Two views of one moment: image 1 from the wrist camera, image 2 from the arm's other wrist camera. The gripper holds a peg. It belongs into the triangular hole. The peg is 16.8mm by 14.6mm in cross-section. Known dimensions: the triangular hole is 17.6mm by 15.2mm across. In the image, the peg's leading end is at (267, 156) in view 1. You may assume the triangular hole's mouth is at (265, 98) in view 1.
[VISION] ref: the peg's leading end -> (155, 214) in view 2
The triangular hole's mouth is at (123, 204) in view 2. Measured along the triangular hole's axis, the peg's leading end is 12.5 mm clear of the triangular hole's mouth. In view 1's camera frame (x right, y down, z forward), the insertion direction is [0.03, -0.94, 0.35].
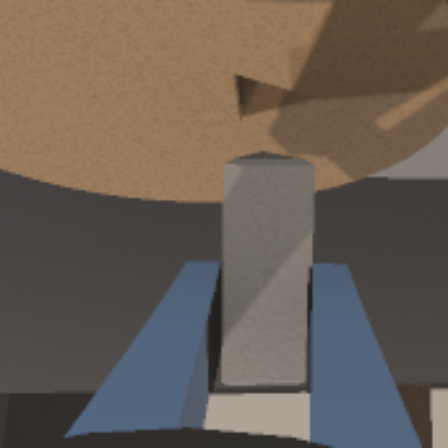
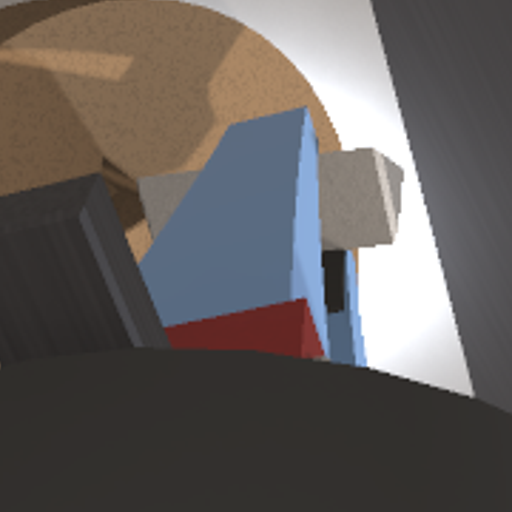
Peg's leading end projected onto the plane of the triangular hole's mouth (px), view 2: (117, 202)
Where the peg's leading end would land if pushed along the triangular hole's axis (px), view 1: (269, 96)
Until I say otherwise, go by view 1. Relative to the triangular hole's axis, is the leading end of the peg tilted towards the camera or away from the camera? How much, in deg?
Towards, 31.6°
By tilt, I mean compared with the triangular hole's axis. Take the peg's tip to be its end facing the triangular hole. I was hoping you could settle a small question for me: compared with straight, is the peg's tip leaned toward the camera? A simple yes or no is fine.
Yes
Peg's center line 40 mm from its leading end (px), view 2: (373, 187)
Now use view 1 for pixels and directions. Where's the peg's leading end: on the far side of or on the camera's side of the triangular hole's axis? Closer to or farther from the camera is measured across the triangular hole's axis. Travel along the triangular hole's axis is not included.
Camera's side
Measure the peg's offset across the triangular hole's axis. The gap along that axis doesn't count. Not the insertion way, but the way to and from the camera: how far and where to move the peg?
1.0 mm farther from the camera
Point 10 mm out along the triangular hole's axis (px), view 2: (153, 213)
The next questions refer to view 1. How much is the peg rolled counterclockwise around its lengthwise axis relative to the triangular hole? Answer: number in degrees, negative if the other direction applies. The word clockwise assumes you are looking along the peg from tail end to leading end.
20.1
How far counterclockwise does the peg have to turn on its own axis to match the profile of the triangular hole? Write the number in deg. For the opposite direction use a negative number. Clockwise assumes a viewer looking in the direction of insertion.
-20.1
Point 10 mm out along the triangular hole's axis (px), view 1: (263, 145)
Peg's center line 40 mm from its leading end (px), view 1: (262, 359)
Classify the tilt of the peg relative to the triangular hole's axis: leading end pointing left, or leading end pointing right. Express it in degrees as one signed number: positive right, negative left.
-1.3
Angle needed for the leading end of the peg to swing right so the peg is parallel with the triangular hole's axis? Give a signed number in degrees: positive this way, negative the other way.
1.3
